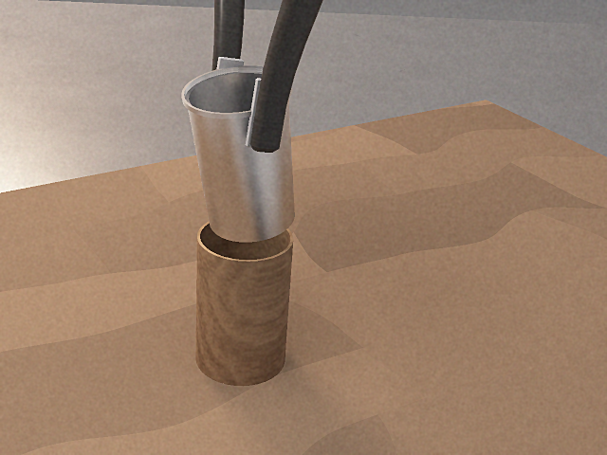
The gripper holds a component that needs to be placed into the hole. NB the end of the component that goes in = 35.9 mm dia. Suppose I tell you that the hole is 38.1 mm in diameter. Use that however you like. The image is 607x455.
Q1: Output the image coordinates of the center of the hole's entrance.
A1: (245, 236)
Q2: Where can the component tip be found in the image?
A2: (252, 217)
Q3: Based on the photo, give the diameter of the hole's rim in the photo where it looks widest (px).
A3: 90 px
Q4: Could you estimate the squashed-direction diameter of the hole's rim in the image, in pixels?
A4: 44 px
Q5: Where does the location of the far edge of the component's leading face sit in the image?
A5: (252, 194)
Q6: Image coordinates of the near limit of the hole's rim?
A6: (244, 259)
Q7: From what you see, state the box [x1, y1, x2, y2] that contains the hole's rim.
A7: [200, 215, 290, 259]
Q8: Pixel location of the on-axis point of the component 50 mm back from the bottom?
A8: (239, 109)
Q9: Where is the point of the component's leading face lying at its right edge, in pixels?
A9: (294, 214)
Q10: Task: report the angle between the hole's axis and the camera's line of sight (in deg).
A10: 61°
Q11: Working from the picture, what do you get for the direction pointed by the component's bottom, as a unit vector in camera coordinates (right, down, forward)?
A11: [0.07, 0.83, 0.56]
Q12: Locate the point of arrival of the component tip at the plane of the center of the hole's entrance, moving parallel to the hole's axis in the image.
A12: (251, 235)
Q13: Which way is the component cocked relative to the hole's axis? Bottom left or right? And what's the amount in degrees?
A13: Right, 8°
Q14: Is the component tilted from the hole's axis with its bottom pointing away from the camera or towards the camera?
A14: Away
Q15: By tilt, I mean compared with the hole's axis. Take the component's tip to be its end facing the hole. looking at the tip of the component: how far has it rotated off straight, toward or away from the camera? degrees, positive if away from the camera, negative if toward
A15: +5°
